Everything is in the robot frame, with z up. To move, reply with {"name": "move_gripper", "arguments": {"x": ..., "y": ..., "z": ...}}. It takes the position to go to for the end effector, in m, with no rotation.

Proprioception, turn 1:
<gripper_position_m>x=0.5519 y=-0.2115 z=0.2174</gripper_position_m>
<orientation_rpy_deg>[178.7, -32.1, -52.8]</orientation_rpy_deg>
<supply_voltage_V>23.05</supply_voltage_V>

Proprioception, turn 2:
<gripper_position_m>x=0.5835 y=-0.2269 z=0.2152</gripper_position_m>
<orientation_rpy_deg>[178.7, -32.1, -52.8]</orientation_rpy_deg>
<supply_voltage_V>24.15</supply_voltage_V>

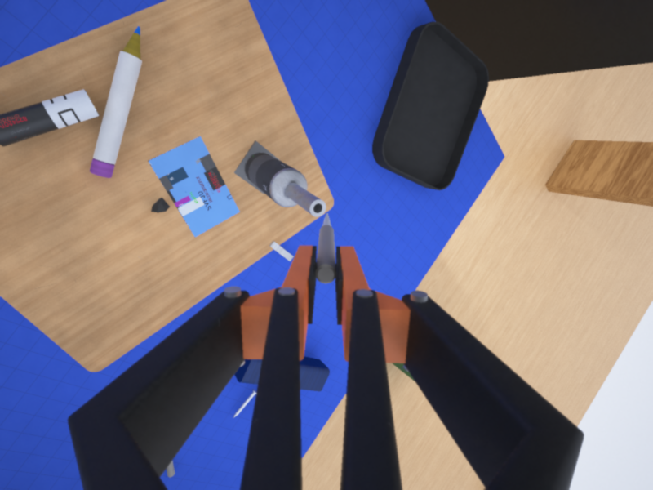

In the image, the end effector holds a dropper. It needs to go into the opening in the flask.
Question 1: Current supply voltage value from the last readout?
24.15 V
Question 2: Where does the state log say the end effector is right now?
x=0.5835 y=-0.2269 z=0.2152
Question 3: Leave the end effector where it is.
{"name": "move_gripper", "arguments": {"x": 0.5835, "y": -0.2269, "z": 0.2152}}
